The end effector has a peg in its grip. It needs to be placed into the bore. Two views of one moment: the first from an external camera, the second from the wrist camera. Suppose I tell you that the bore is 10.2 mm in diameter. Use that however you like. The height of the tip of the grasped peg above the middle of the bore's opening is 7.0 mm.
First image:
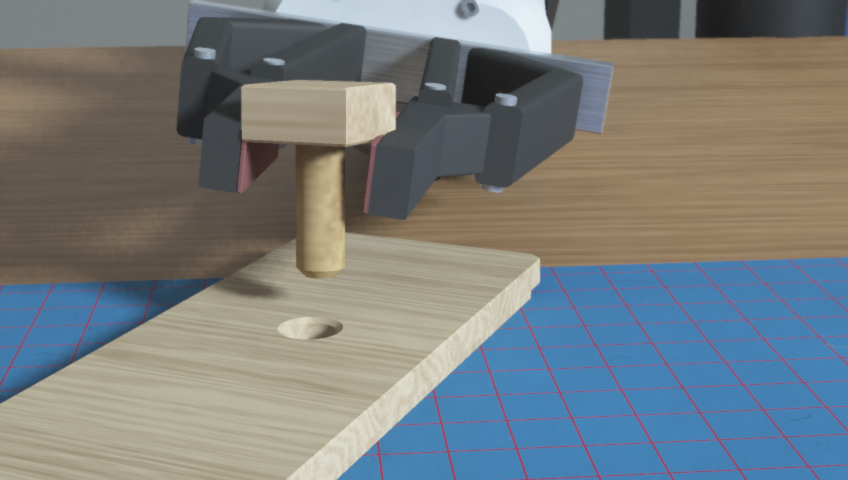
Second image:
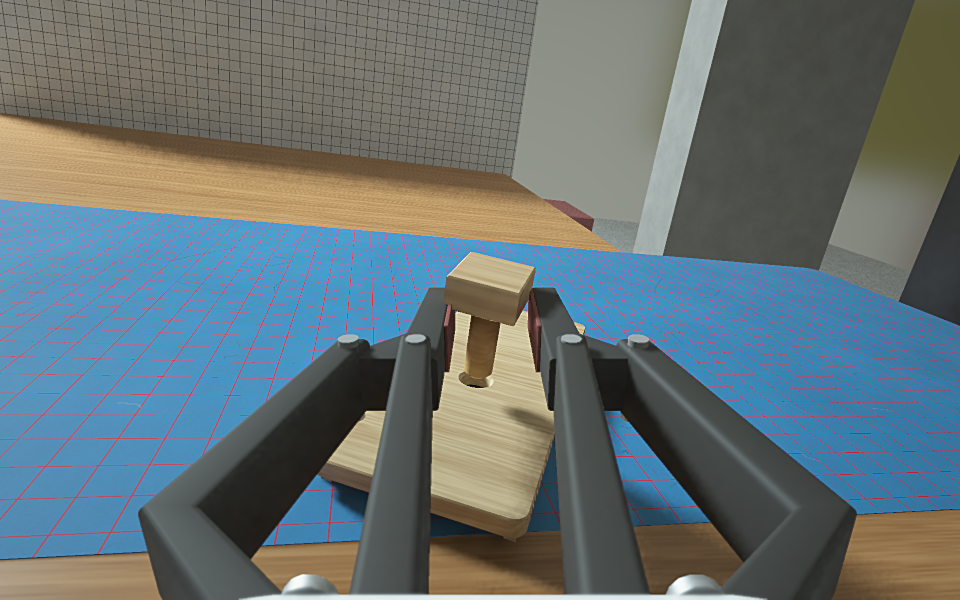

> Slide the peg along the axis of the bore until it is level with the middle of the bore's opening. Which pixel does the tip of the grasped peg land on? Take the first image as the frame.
x=321, y=310
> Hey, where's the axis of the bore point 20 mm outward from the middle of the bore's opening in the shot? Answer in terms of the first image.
x=307, y=222
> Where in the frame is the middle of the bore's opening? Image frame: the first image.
x=310, y=327
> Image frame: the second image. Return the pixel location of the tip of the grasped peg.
x=477, y=373
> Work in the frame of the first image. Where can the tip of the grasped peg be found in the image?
x=320, y=275
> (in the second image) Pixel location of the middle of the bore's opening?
x=475, y=379
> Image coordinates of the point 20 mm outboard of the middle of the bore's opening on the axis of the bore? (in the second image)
x=483, y=324
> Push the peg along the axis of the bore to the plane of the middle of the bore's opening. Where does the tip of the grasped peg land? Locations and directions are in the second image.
x=474, y=393
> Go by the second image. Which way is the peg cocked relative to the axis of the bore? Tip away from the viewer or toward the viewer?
away
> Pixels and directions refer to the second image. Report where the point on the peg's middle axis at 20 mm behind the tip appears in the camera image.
x=485, y=318
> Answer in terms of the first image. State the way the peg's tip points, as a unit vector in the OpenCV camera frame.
[-0.01, 0.99, 0.16]
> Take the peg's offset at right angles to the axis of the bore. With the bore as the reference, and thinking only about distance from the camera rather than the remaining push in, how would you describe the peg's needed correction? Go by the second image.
Further from the camera
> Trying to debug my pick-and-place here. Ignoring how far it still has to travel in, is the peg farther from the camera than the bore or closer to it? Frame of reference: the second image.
Closer
